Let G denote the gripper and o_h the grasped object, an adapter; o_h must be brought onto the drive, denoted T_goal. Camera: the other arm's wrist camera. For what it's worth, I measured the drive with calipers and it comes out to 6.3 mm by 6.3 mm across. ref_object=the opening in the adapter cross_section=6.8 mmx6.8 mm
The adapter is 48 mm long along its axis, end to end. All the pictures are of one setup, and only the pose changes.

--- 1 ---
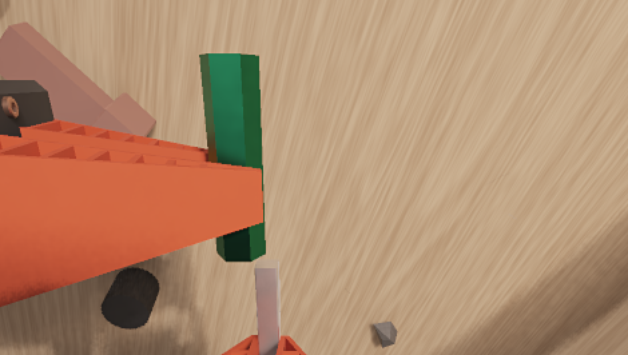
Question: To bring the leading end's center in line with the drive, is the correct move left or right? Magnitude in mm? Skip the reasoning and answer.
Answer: Right, 7 mm

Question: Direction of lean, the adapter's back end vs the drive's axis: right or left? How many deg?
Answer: 0 deg

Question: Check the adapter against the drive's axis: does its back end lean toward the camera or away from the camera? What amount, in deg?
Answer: 0 deg

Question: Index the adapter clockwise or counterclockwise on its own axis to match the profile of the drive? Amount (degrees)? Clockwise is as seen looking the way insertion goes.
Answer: Clockwise, 1 deg

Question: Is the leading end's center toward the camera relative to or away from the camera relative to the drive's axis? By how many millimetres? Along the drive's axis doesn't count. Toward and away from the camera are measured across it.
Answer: Toward, 1 mm
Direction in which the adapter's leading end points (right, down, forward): [-0.01, 0.91, 0.43]

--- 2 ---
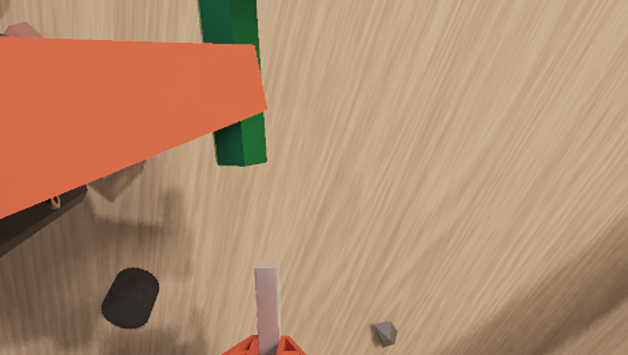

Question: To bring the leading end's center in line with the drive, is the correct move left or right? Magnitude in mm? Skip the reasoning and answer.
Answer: Right, 5 mm

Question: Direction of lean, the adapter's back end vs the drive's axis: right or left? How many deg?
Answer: Left, 2 deg

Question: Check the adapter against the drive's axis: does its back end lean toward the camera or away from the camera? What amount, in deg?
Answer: 0 deg

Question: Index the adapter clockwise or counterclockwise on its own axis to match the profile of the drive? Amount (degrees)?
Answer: Counterclockwise, 14 deg

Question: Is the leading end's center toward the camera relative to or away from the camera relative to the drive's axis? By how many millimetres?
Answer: Toward, 4 mm
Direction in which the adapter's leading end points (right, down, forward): [0.03, 0.91, 0.42]

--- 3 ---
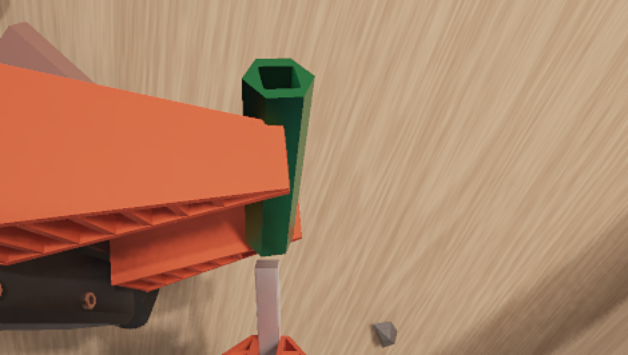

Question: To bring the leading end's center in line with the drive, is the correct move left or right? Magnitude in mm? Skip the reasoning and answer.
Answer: Left, 1 mm

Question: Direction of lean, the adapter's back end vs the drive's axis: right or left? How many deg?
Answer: Right, 3 deg

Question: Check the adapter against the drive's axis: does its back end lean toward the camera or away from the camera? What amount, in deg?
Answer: Toward, 33 deg

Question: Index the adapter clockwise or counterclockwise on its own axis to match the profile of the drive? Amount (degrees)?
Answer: Clockwise, 16 deg

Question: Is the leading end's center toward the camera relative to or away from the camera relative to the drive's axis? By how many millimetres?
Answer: Away, 1 mm
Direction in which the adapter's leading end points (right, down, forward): [-0.11, 0.53, 0.84]

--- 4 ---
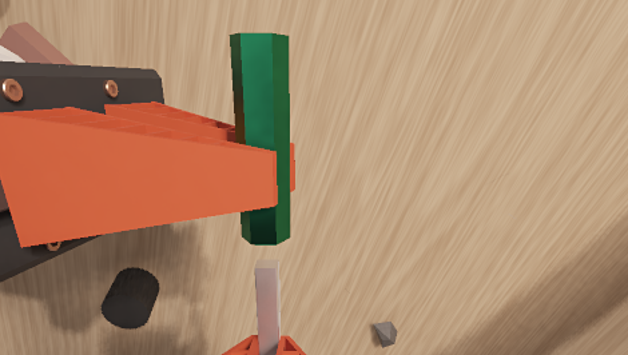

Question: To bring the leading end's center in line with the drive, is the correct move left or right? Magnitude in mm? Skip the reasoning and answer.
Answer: 0 mm

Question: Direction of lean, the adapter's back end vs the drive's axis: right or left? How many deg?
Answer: 0 deg

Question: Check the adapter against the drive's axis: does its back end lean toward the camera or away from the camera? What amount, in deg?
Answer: 0 deg

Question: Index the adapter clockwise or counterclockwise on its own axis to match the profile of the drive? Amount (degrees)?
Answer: 0 deg
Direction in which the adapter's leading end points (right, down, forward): [-0.01, 0.90, 0.43]

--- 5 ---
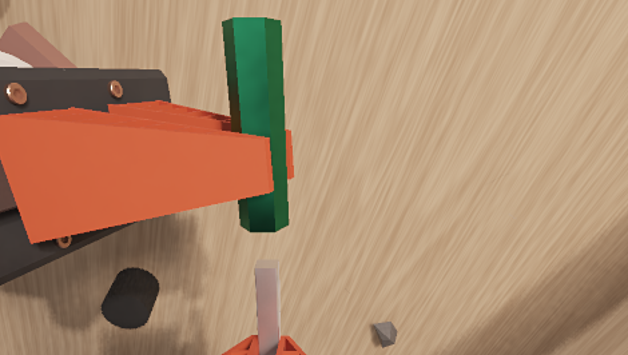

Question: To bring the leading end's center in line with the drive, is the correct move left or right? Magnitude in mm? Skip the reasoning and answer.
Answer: 0 mm

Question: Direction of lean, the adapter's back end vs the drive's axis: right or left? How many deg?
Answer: Left, 2 deg

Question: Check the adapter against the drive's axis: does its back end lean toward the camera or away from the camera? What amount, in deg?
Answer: 0 deg

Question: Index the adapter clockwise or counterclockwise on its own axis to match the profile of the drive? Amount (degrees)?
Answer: Clockwise, 2 deg

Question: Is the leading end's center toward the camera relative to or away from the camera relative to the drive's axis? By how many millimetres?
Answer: Away, 1 mm
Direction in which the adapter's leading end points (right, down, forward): [0.02, 0.91, 0.42]

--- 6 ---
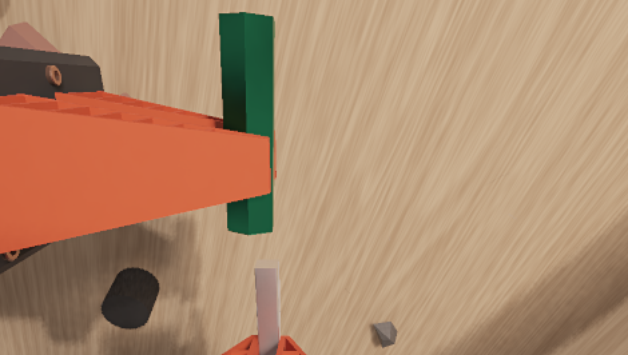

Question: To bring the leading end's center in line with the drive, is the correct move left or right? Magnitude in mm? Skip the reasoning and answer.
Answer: Right, 4 mm

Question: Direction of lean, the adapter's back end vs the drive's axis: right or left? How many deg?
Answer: Right, 2 deg

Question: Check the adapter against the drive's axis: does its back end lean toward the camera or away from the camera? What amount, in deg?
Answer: Away, 2 deg

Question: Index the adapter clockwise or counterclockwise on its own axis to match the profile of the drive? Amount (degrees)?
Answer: Counterclockwise, 28 deg

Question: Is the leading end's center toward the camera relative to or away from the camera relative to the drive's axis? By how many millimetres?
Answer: Toward, 1 mm
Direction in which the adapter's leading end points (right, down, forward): [-0.04, 0.92, 0.40]

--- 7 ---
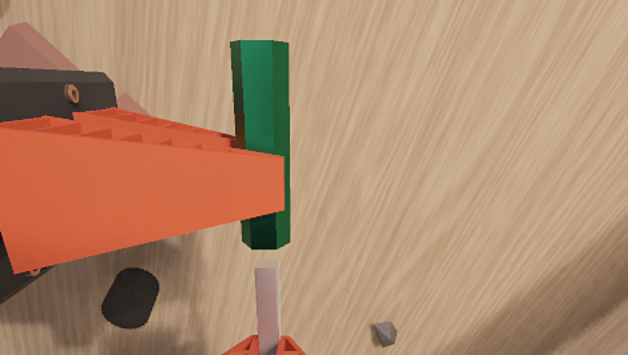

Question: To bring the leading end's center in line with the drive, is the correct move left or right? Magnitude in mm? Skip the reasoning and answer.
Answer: 0 mm

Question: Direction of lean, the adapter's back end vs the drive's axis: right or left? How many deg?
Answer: 0 deg

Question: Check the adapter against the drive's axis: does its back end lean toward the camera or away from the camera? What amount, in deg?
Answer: 0 deg

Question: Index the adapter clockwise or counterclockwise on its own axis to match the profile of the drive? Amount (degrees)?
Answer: 0 deg

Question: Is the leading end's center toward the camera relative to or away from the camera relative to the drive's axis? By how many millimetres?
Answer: 0 mm
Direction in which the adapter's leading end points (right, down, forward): [-0.01, 0.91, 0.43]

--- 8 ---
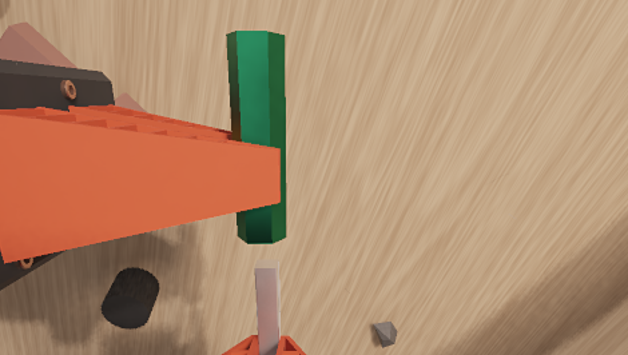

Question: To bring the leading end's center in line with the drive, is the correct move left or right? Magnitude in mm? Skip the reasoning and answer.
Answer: Right, 1 mm

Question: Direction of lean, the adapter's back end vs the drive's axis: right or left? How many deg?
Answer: 0 deg

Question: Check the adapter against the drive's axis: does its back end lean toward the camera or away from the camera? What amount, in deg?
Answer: Away, 2 deg

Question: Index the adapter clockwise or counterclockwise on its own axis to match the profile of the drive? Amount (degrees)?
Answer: 0 deg

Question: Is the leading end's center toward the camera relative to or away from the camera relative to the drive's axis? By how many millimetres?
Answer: 0 mm
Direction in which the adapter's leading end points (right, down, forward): [-0.01, 0.92, 0.39]
